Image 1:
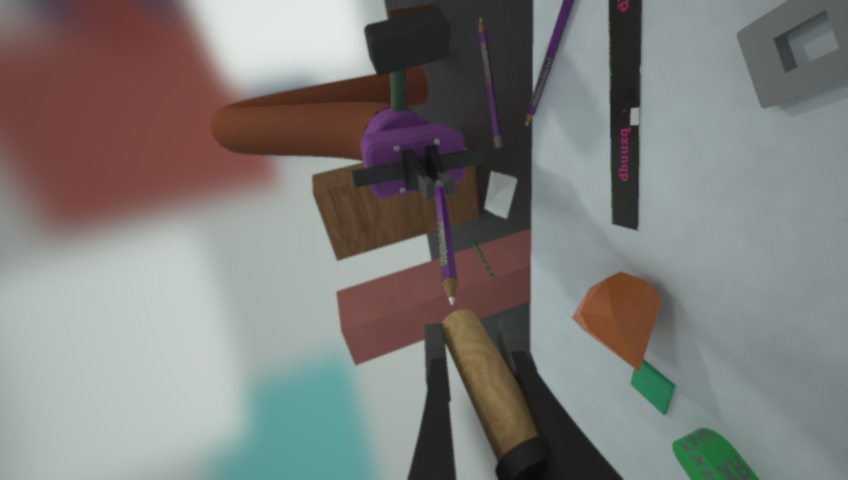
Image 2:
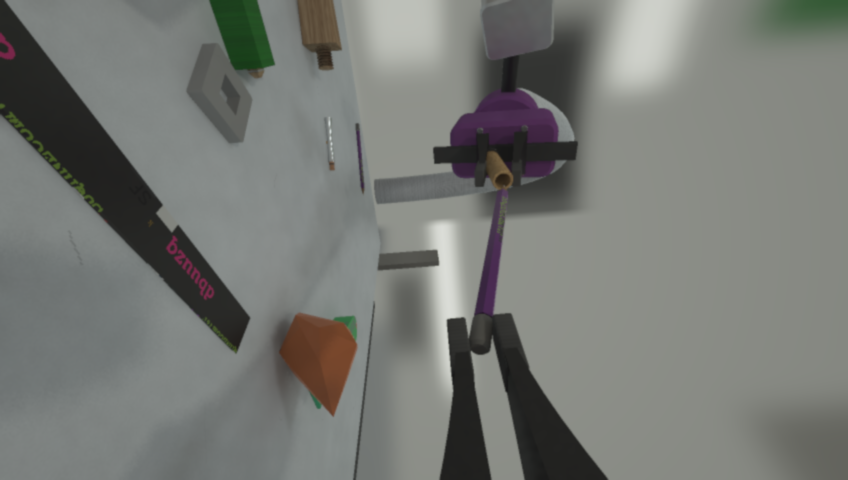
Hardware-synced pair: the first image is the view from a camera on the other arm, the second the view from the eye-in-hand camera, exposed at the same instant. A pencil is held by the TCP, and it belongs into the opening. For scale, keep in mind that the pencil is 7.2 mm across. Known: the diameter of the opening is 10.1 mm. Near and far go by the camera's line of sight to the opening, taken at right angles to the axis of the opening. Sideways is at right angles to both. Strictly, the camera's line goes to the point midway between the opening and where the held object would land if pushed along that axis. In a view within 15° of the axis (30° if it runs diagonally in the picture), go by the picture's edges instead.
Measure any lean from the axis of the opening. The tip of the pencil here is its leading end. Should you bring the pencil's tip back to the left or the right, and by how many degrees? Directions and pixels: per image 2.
The left, 14°

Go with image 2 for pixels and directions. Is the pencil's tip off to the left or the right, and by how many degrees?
The right, 14°

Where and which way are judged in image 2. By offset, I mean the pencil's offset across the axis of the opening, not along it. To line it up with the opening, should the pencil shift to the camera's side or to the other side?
the other side

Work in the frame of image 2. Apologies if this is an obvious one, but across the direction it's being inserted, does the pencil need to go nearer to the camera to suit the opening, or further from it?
further

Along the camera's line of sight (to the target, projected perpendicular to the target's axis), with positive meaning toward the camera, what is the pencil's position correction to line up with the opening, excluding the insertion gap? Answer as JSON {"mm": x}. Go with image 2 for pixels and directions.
{"mm": -1.0}

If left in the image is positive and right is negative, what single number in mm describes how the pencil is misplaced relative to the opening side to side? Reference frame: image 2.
+0.9 mm
